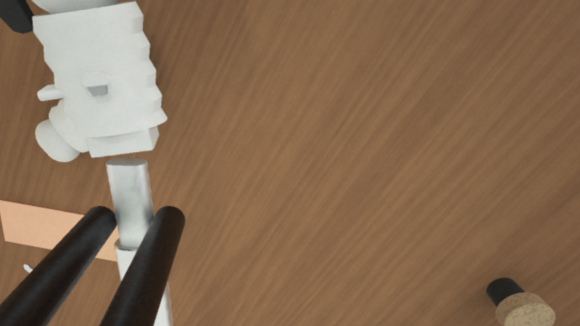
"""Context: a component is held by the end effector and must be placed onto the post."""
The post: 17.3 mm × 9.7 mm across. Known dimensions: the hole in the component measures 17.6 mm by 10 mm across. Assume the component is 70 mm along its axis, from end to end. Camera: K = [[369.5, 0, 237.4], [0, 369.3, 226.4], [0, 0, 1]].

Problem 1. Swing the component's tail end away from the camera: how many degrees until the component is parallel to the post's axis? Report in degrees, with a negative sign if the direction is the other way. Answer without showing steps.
5

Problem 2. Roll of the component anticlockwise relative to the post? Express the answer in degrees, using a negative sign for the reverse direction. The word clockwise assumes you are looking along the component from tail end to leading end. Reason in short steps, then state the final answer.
Across its leading end, its midline runs from x=96, y=149 to x=156, y=141
Matched to the post, that would run from x=98, y=147 to x=155, y=143
So it's rolled about 10° anticlockwise
So: 10

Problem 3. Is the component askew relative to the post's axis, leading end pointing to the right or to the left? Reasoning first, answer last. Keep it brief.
Leading end at x=126, y=145
30 mm back along its center line: x=103, y=69
If it were straight, that would be at x=114, y=67
The difference has a component of 12.0 px to the left
At about 2.81 px/mm, that's 12.0 / 2.81 = 4.3 mm
Its tail end leans asin(4.3 / 30) = 8° that way, so its leading end points to the right
So: Right

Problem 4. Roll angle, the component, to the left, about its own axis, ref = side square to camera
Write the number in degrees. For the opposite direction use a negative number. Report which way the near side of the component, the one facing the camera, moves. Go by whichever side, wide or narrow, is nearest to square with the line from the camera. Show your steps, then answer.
Across its leading end, its midline runs from x=96, y=149 to x=156, y=141
Square to the camera, that would run from x=95, y=153 to x=156, y=138
So it's rolled about 18° to the left
So: 18

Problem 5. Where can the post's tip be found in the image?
x=126, y=161

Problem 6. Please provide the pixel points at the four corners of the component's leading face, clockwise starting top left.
x=102, y=141, x=159, y=134, x=153, y=150, x=90, y=158

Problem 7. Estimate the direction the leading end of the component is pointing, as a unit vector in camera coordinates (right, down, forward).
[0.12, 0.81, 0.57]

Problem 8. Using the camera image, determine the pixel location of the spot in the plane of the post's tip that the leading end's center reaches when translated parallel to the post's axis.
x=128, y=160
